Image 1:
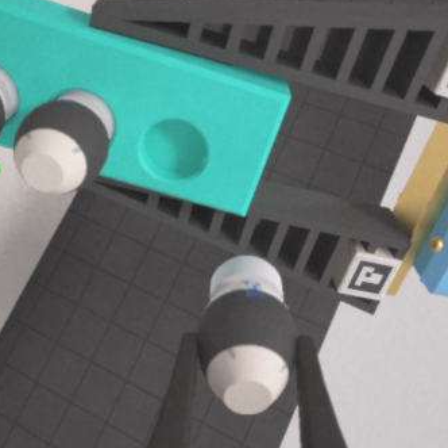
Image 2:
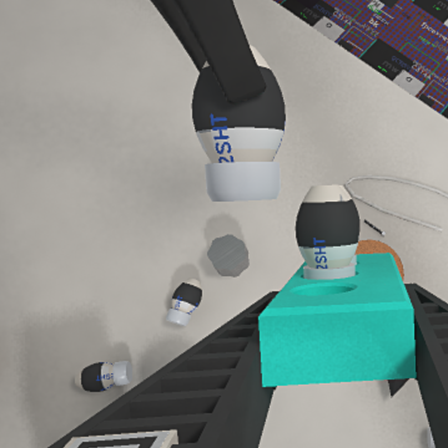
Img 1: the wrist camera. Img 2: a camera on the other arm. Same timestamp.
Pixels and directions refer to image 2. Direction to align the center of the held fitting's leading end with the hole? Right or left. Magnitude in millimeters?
19 mm right
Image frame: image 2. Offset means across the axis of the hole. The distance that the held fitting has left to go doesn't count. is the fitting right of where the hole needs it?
no
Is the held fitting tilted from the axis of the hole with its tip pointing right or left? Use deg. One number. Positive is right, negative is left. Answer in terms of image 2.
0.0
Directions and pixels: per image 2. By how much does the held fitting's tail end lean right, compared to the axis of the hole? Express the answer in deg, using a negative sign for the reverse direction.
0.0
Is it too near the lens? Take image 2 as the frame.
Yes
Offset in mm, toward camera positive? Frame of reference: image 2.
23 mm
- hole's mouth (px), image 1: (173, 151)
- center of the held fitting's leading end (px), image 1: (246, 280)
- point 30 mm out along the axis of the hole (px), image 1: (158, 205)
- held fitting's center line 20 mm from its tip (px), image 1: (246, 338)
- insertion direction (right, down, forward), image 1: [0.01, -0.47, 0.88]
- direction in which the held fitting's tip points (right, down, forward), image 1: [0.01, -0.47, 0.88]
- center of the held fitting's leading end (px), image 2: (244, 200)
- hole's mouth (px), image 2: (323, 288)
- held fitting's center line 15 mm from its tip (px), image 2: (241, 137)
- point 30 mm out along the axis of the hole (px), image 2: (318, 185)
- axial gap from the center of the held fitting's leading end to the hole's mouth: 27 mm
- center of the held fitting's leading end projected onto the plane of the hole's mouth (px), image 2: (251, 311)
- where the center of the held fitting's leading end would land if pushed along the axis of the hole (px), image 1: (245, 224)
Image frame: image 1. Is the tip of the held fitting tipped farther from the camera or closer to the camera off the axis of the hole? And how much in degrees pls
0.0°
